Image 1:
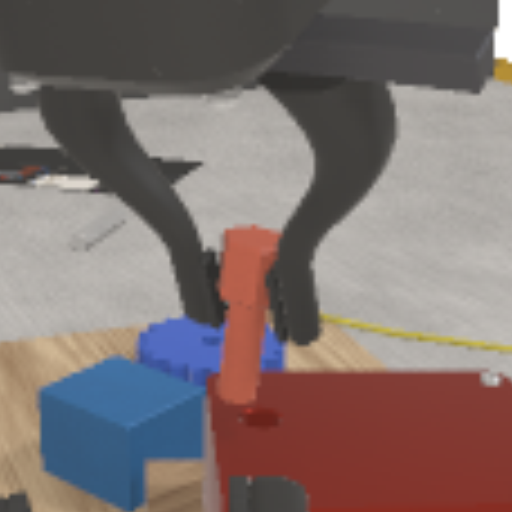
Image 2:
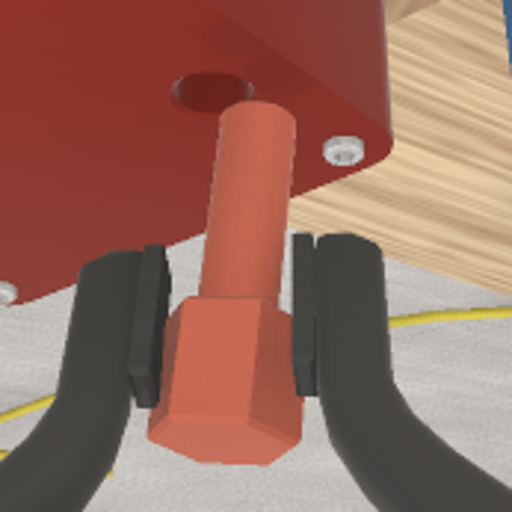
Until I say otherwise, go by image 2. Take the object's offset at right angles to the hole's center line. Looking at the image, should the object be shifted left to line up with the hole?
Yes

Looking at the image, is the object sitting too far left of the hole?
No

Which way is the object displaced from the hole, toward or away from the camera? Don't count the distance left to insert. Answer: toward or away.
toward

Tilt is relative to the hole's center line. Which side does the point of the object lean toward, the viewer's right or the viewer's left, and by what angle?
The viewer's right, 6°

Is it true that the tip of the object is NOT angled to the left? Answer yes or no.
yes

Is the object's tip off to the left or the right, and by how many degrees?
The right, 6°
